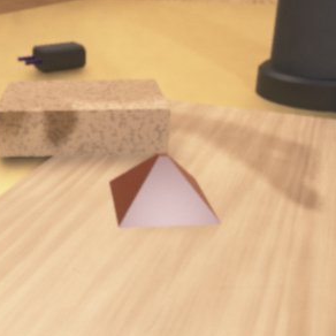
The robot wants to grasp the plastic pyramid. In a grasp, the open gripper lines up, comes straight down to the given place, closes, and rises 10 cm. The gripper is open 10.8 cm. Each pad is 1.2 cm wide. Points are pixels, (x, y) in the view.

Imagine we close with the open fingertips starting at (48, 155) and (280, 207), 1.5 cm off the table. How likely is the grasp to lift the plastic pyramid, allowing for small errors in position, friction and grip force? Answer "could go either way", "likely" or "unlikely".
unlikely
